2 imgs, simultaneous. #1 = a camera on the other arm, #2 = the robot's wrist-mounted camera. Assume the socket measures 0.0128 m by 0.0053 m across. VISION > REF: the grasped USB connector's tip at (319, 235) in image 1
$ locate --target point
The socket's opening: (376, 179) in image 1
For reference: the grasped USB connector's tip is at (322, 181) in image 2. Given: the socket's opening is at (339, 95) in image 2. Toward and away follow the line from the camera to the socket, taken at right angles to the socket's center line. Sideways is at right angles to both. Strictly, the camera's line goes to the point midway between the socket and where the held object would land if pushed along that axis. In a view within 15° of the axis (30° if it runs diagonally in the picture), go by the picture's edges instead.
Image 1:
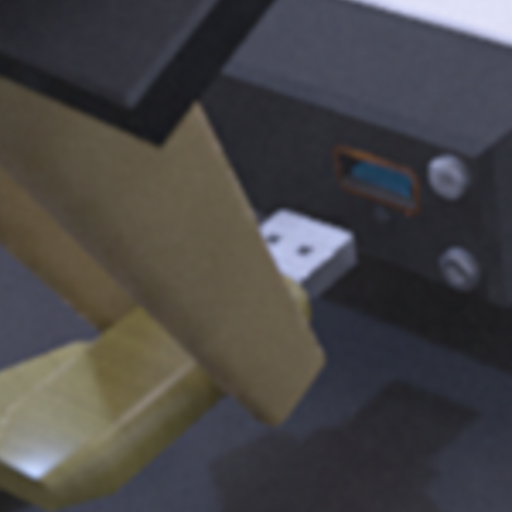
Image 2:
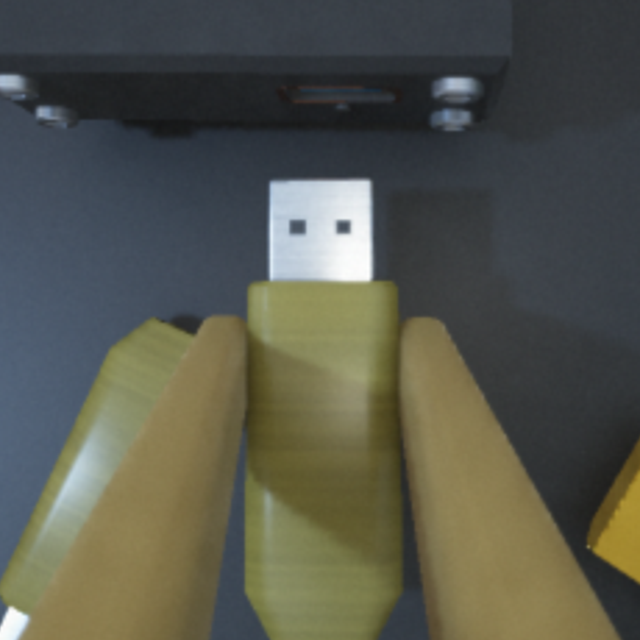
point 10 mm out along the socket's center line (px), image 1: (326, 216)
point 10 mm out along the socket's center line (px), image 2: (337, 178)
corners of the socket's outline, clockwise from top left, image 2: (282, 88), (393, 89), (394, 101), (288, 100)
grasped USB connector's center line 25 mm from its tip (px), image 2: (322, 395)
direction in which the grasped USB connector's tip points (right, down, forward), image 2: [-0.01, -0.99, 0.16]
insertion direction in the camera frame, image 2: [0.03, -0.98, 0.19]
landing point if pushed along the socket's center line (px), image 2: (324, 103)
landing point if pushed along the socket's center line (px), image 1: (367, 200)
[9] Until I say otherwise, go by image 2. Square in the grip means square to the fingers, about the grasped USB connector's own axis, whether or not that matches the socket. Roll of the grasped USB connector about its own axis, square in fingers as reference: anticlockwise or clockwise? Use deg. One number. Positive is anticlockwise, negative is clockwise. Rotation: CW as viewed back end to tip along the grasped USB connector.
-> 5
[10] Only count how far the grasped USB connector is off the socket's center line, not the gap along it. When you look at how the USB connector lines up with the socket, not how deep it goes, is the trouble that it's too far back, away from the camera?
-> Yes
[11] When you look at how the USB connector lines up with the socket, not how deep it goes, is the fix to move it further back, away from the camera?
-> No
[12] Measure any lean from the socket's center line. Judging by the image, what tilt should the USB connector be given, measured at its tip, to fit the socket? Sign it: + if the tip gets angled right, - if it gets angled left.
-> 2°
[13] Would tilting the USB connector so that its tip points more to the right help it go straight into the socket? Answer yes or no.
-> yes
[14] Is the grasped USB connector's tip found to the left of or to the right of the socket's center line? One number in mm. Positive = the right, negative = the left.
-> -1.8
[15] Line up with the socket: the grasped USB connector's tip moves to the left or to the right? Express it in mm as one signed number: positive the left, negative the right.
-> -1.8
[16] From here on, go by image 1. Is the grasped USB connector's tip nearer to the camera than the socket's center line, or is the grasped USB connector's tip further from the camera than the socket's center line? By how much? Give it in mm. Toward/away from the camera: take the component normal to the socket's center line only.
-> 4.3 mm further
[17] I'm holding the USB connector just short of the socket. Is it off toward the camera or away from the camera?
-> It's off away from the camera.
